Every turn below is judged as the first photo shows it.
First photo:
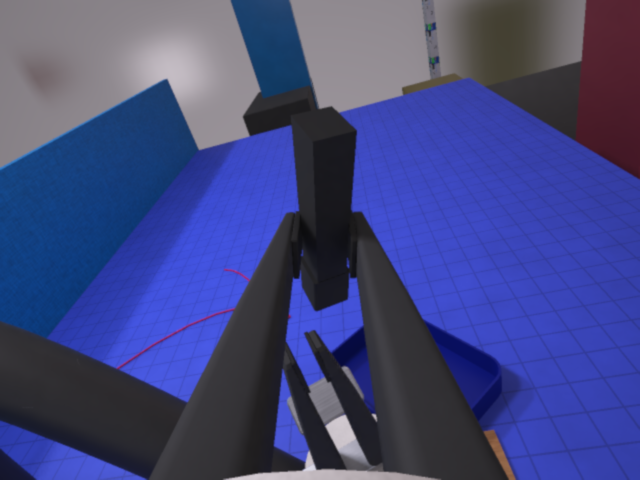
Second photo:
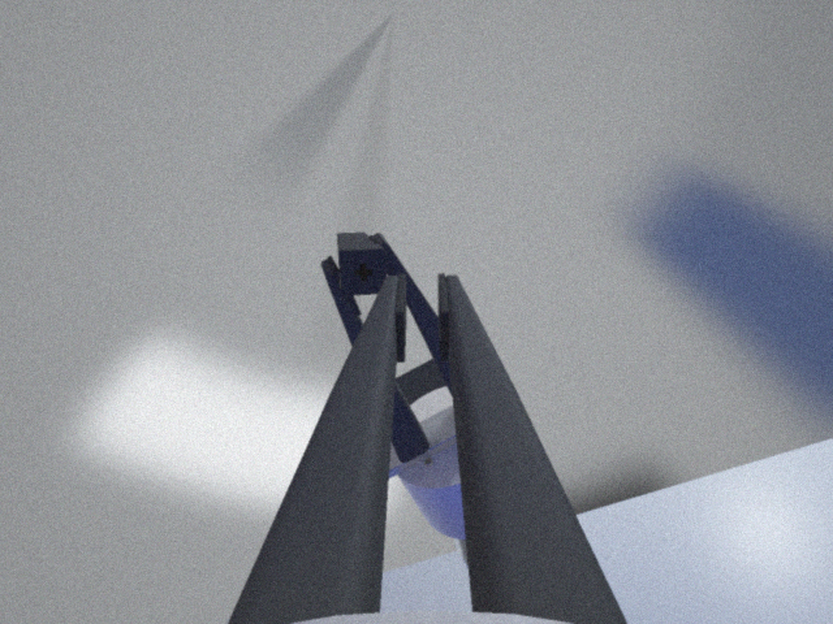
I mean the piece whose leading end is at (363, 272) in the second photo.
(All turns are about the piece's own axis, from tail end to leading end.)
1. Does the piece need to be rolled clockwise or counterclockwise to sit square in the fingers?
Clockwise
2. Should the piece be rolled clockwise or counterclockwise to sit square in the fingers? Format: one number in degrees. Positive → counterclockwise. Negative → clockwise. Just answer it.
-24
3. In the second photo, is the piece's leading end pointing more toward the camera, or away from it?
Toward
